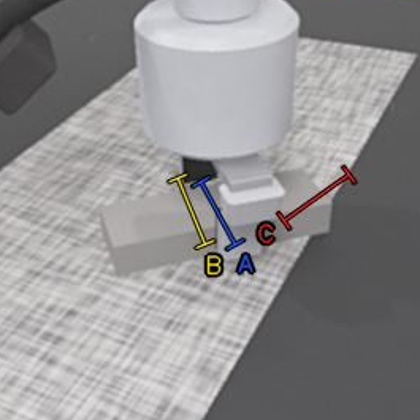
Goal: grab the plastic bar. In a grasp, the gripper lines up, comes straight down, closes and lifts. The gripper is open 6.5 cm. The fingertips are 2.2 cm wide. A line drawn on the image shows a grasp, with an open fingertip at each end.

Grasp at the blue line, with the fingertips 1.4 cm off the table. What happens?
It's held firmly, and lifts cleanly.
